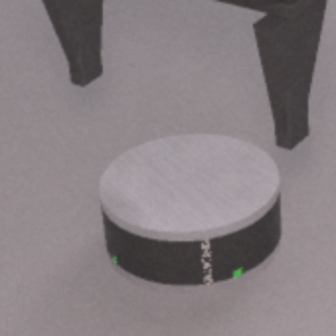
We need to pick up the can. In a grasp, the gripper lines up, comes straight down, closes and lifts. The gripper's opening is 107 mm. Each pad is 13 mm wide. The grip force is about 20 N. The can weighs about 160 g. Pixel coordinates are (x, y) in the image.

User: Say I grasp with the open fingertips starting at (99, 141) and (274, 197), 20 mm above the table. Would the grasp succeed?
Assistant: No
